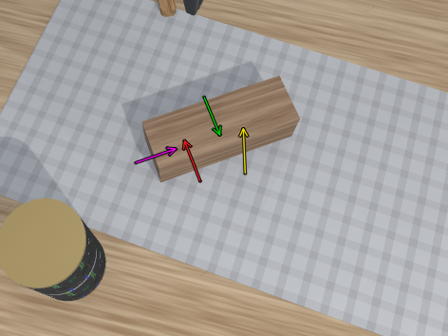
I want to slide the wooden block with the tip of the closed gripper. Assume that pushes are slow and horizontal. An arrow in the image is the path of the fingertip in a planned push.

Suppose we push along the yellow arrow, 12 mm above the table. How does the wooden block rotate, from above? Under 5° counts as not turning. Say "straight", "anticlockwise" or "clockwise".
anticlockwise
